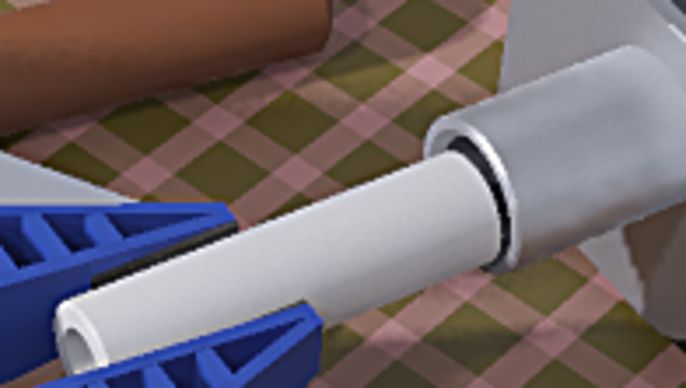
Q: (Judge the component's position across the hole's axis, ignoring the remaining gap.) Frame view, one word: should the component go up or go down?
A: up
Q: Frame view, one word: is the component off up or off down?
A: down
